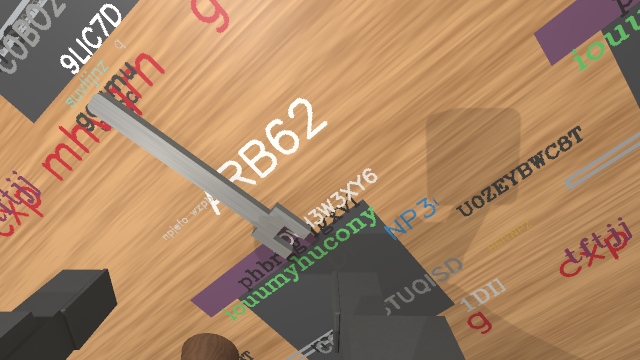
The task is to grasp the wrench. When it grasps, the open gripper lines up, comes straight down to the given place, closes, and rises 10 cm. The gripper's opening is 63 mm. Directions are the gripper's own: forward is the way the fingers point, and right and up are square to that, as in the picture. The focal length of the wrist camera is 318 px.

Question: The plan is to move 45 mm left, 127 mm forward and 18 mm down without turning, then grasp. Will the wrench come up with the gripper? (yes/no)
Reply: yes

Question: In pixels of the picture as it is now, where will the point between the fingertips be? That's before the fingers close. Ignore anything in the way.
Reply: (214, 184)

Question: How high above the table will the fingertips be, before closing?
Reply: 5 mm

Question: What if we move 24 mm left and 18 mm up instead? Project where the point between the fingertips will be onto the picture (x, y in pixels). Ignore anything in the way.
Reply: (128, 230)

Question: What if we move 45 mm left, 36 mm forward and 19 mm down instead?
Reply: (144, 265)

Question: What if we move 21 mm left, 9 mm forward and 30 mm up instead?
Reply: (147, 178)

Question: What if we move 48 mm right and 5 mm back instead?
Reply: (394, 302)

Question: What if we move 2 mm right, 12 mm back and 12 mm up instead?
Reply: (211, 280)

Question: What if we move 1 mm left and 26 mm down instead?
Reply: (228, 353)

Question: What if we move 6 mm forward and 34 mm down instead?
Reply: (237, 357)
